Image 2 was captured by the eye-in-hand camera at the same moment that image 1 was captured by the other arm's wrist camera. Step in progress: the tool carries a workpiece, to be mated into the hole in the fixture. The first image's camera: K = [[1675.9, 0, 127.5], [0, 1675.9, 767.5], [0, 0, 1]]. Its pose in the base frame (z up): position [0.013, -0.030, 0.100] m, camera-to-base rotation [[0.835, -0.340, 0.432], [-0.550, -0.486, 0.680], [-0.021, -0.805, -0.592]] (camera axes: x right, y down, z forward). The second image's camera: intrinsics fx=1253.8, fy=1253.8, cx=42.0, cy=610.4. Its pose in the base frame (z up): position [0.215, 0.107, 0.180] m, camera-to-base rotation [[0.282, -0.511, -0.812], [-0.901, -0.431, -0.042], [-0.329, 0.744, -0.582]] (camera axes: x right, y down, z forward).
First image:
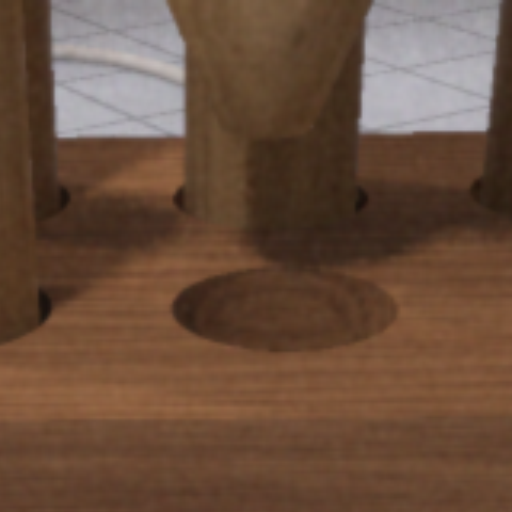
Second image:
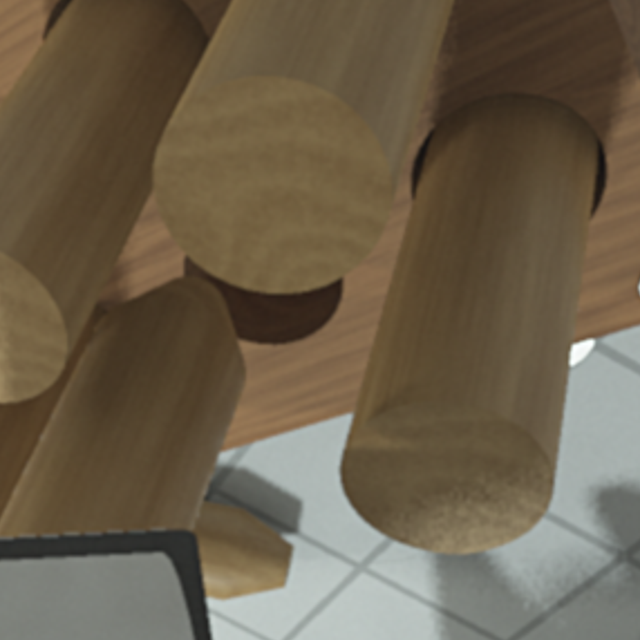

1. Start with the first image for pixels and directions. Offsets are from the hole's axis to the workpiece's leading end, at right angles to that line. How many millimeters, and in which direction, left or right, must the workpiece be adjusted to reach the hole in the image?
2.3 mm, right
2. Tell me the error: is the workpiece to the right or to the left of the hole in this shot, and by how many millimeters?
To the left, 2.3 millimeters
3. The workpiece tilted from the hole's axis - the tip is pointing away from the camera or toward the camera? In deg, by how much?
0 degrees
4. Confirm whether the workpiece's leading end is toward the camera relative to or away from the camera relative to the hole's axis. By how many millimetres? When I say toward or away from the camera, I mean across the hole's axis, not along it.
7.6 mm away
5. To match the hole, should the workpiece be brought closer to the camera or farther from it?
Closer
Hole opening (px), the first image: (284, 307)
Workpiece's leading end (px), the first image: (266, 125)
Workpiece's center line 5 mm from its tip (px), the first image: (267, 69)
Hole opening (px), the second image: (261, 279)
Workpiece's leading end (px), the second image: (192, 306)
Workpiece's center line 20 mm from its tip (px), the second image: (147, 410)
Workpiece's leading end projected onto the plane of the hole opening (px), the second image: (221, 238)
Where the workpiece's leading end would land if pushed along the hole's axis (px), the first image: (262, 278)
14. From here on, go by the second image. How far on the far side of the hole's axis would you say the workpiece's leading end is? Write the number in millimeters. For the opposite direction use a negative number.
-3.6
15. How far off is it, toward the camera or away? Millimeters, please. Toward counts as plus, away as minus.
+3.6 mm
